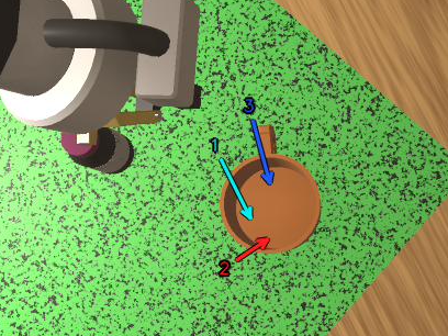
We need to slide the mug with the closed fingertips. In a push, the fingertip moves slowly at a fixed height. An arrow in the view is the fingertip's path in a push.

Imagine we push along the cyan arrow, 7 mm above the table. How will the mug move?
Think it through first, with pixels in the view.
The push goes from (221, 159) to (250, 217).
In the view, it goes mostly down.
The center of mass is at (273, 200).
The push's line passes left of the center of mass.
Pushing down, left of the center of mass, turns it counterclockwise.
Answer: It slides, and turns counterclockwise by about 35° (seen from above).
